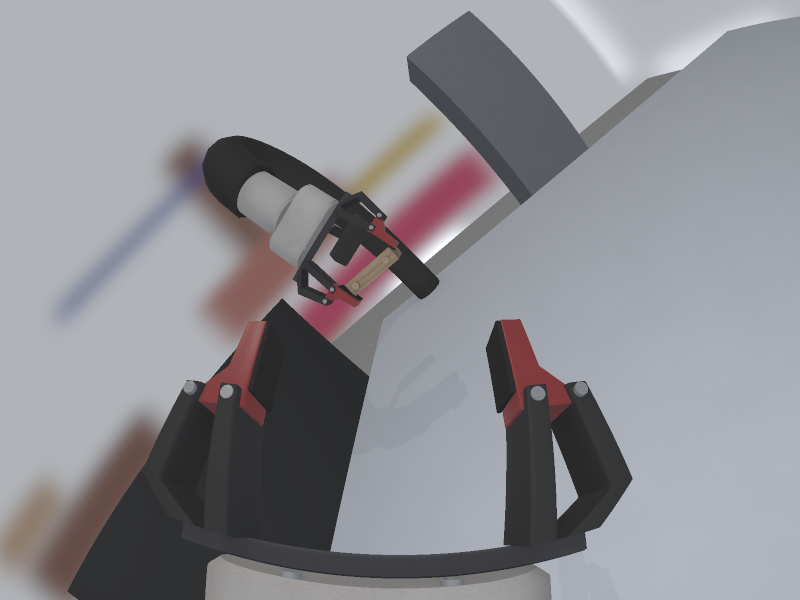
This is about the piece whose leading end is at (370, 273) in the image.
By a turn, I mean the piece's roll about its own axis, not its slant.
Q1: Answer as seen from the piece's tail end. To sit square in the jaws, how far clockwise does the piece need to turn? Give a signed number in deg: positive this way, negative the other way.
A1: 16
